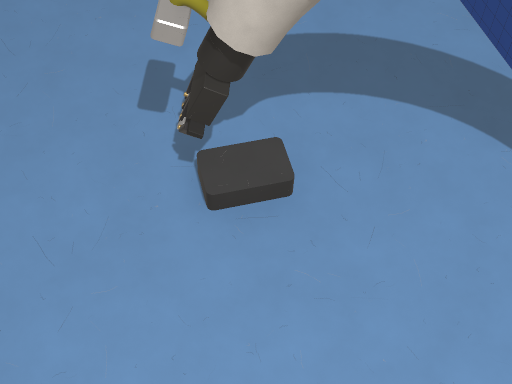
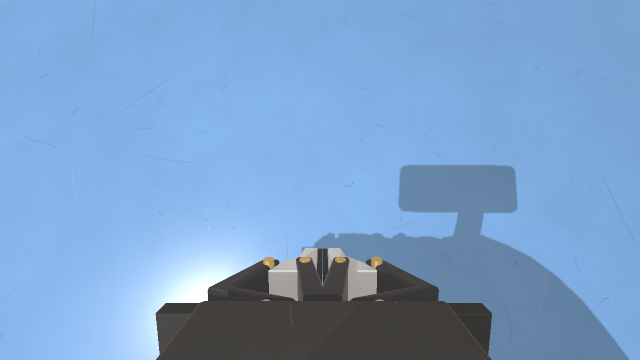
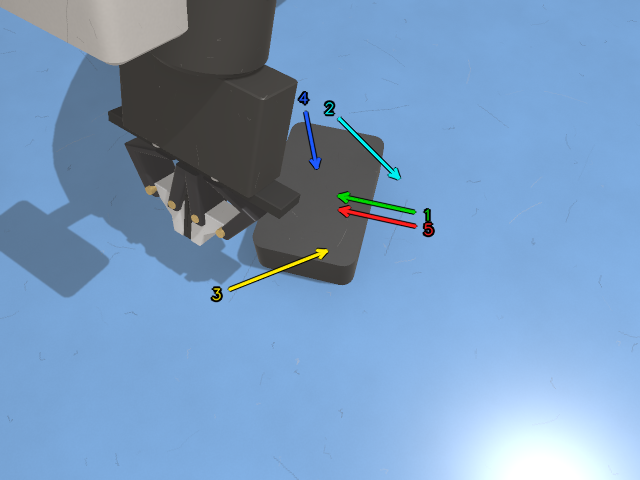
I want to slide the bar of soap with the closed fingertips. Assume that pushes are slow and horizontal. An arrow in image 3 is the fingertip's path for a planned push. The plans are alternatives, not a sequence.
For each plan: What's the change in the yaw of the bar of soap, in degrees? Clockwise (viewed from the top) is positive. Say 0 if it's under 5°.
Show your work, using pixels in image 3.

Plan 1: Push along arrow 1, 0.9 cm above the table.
Center of mass: [321, 200]
Path: [414, 212] to [339, 196]
Looking along the push, its line passes 0.9 cm right of the center of mass.
Pushing on the right turns it counterclockwise.
Answer: -36

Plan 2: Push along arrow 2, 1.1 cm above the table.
Center of mass: [321, 200]
Path: [339, 118] to [398, 177]
Looking along the push, its line passes 4.9 cm left of the center of mass.
Pushing on the left turns it clockwise.
Answer: 27
